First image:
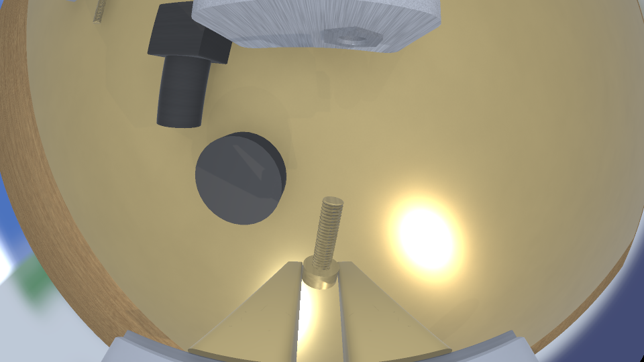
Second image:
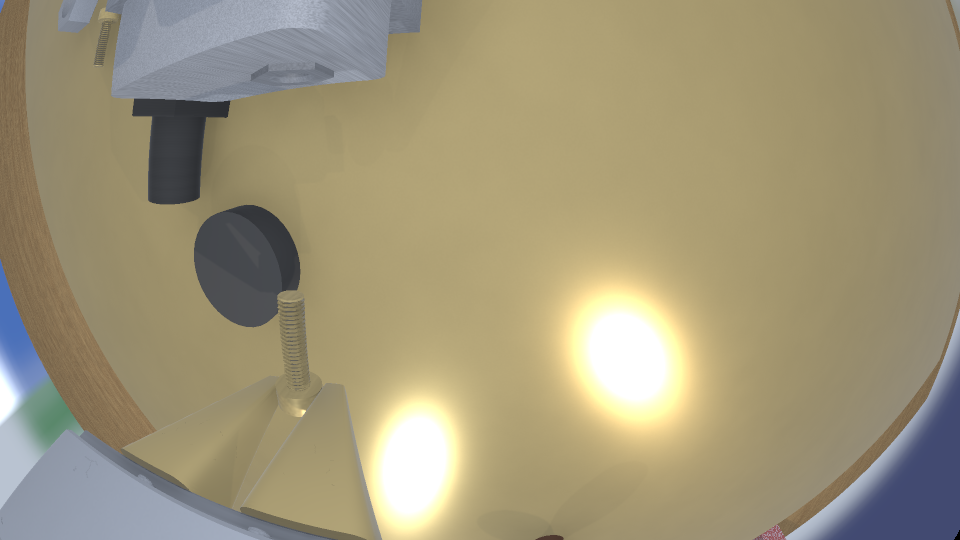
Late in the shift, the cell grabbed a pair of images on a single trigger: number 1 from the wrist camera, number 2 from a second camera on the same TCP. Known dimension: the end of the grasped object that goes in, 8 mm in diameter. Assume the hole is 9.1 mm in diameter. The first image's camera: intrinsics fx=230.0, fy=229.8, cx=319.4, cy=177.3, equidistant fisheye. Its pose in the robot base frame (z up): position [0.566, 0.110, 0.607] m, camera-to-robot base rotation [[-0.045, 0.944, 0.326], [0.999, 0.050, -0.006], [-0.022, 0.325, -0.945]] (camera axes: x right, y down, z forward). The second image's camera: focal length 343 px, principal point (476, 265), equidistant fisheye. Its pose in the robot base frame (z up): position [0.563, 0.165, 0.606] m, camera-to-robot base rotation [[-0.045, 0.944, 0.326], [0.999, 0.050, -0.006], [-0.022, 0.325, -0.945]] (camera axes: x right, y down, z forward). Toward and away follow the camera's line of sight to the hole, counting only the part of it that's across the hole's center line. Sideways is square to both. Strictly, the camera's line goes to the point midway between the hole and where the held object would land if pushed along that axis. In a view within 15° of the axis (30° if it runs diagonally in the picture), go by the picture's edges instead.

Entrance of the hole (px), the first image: (352, 40)
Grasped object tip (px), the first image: (333, 200)
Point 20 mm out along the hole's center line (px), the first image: (349, 98)
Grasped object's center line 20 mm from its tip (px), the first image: (324, 246)
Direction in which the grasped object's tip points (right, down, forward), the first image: [0.14, -0.95, -0.27]
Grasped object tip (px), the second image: (290, 295)
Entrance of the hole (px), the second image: (292, 78)
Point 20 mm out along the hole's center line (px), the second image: (290, 157)
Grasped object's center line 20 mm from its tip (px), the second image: (295, 357)
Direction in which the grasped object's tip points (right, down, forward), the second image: [0.14, -0.95, -0.27]
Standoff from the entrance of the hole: 56.2 mm
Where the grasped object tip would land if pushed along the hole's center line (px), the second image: (279, 79)
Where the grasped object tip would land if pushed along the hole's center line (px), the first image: (342, 39)
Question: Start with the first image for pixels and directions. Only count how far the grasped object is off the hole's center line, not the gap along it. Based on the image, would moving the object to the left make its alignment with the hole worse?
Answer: Yes
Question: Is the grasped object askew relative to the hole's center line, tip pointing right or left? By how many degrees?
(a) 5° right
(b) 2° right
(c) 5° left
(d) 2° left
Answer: a
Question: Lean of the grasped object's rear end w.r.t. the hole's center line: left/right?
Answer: Left
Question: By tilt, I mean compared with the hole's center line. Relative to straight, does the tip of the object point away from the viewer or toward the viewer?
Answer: away
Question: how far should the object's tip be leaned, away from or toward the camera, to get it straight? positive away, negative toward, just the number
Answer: -4°
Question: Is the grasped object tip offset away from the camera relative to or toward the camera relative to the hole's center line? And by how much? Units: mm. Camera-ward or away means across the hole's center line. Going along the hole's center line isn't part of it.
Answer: 1.4 mm toward
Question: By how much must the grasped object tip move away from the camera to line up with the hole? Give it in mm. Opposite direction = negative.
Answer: 1.4
